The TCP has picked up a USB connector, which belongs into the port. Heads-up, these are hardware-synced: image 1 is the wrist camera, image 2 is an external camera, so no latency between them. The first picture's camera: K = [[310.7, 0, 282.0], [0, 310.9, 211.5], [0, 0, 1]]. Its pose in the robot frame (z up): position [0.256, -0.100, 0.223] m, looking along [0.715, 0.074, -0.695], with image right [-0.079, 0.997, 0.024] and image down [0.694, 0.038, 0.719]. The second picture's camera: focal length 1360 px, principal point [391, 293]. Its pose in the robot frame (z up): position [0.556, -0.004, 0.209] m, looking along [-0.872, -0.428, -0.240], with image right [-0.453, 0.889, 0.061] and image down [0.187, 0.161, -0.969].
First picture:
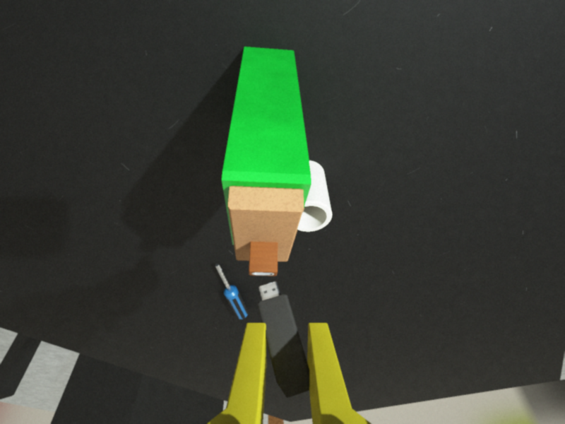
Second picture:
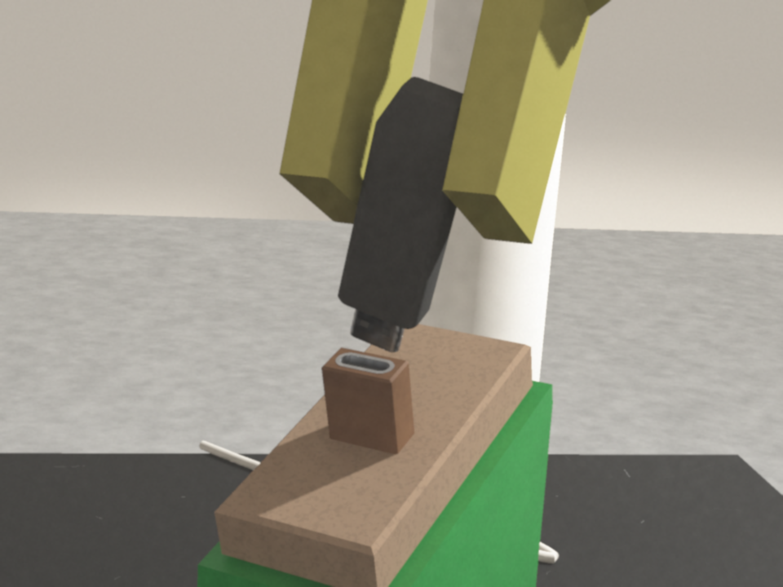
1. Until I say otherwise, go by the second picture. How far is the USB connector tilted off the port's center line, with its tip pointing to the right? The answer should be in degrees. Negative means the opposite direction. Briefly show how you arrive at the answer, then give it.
Tip at [374, 341]
30 mm back along its center line: [415, 174]
If it were straight, that would be at [356, 164]
The difference has a component of 56.5 px to the right
At about 6.98 px/mm, that's 56.5 / 6.98 = 8.1 mm
Its back end leans asin(8.1 / 30) = 16° that way, so its tip points to the left
So: -16
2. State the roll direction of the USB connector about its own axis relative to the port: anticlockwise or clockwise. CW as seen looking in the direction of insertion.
Anticlockwise
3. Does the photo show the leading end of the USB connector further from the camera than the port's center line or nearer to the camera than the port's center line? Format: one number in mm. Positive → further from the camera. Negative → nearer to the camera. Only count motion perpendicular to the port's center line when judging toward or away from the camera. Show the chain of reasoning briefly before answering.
The second picture: tip at [374, 341], port at [364, 363]
The first picture: tip at [267, 284], port at [263, 273]
Let g be the gap along the axis, d the offset away from the second picture's camera, and s the offset to the right in the second picture
s ≈ 1.8 mm
In the second picture it looks 3.2 mm out along the axis: 0.85 g + 0.53 d = 3.2
In the first picture it looks 4.4 mm out along the axis: 0.96 g - 0.23 d - 0.13 s = 4.4
Solving: g = 4.5 mm, d = -1.2 mm
So: -1.2
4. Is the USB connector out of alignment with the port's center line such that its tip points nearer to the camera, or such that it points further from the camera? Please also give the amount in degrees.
Further, 5°
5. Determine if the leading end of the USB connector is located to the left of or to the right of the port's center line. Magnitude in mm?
Right, 1.8 mm
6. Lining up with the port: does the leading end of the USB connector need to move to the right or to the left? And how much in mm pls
Left, 1.8 mm
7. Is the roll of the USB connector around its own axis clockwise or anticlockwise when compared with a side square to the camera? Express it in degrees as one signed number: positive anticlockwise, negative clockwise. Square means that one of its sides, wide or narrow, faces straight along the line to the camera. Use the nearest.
-15
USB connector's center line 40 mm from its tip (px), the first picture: [295, 384]
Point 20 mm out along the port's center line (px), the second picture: [353, 250]
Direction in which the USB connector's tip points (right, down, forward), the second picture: [-0.20, 0.82, 0.54]
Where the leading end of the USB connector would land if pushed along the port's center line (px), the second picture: [376, 366]
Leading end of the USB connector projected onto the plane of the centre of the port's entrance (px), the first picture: [268, 274]
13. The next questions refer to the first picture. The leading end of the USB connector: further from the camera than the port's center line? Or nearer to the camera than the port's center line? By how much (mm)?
Further, 0.2 mm
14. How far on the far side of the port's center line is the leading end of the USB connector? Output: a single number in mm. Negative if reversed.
0.2
